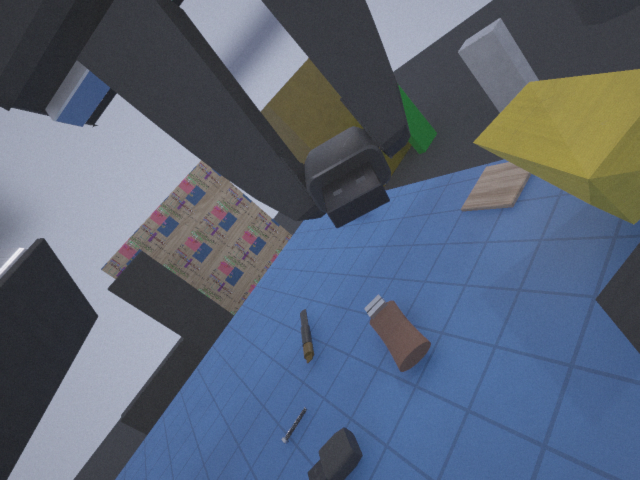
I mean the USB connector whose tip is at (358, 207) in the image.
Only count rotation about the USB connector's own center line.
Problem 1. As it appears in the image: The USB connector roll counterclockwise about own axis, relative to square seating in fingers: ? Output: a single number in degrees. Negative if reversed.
-14

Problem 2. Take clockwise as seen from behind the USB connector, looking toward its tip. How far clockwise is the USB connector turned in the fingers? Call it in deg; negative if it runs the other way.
-14

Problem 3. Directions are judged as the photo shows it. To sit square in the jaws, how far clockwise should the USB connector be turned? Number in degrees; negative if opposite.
-14
